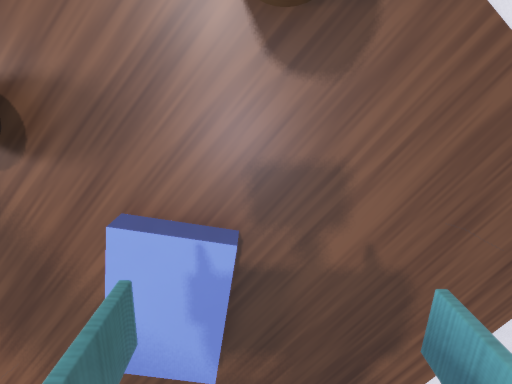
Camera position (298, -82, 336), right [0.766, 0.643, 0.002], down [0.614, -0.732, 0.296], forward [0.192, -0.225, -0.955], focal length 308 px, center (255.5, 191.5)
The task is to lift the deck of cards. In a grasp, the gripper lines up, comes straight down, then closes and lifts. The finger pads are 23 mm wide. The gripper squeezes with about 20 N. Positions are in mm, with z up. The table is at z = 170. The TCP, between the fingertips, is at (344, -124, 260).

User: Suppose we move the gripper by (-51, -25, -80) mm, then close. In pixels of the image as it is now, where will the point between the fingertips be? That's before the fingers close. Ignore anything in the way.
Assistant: (166, 191)

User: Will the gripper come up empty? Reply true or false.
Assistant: true

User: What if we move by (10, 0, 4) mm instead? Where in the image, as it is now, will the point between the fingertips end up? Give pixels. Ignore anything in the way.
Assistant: (309, 343)

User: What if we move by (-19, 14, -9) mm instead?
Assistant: (262, 231)

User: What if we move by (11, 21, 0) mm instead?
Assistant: (360, 289)

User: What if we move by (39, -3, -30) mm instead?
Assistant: (342, 322)

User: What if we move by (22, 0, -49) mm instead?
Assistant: (309, 269)

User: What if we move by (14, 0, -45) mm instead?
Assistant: (296, 263)

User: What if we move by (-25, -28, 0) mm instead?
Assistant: (157, 329)

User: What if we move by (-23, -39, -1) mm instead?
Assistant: (143, 353)
